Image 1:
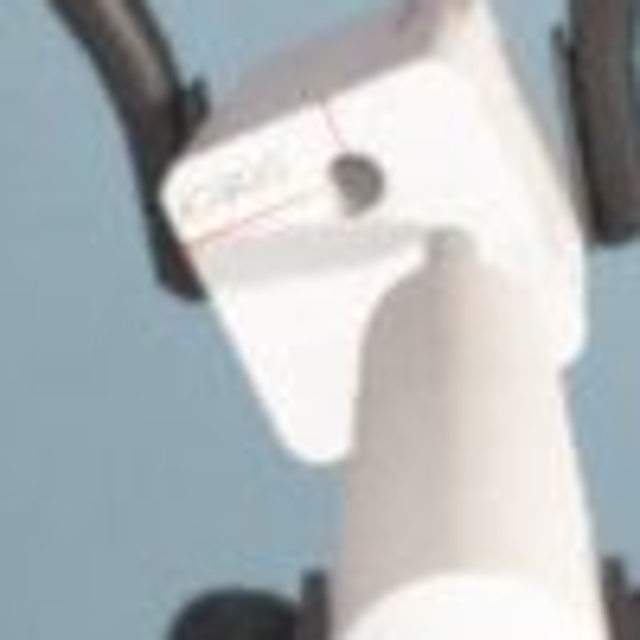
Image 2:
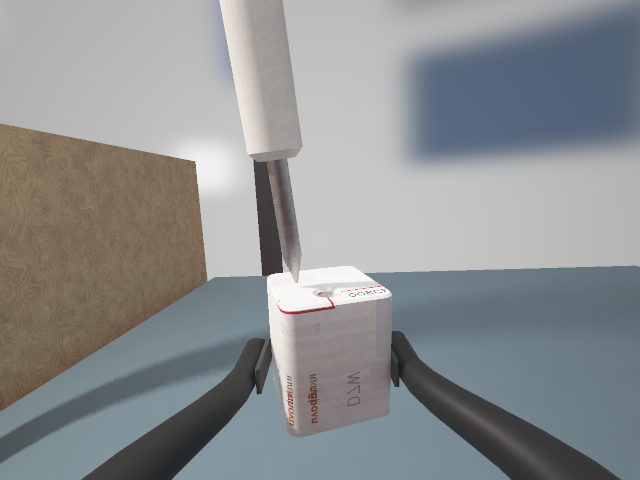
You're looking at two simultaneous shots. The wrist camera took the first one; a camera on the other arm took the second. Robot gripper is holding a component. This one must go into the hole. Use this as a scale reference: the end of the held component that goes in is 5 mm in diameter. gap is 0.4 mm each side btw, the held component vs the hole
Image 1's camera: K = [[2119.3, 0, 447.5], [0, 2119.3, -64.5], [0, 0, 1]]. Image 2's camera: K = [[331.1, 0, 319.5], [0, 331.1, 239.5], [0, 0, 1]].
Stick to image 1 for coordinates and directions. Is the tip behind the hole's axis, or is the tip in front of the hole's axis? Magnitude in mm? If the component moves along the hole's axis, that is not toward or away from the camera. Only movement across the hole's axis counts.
1 mm behind

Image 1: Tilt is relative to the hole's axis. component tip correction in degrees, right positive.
3

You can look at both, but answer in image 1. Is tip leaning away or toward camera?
away

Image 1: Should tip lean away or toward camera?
toward

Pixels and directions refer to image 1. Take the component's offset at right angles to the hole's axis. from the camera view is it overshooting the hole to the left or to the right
to the right

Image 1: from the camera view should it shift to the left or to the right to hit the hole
to the left
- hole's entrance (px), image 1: [349, 187]
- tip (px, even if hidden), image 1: [449, 230]
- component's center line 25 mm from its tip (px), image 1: [453, 313]
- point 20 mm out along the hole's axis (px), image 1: [317, 270]
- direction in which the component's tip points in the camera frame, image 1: [-0.01, -0.11, 0.99]
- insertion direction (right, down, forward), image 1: [0.08, -0.20, 0.98]
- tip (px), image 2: [296, 282]
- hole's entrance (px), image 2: [327, 292]
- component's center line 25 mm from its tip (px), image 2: [281, 190]
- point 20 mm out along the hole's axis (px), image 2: [325, 214]
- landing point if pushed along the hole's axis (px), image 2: [296, 287]
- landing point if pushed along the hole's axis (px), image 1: [450, 225]
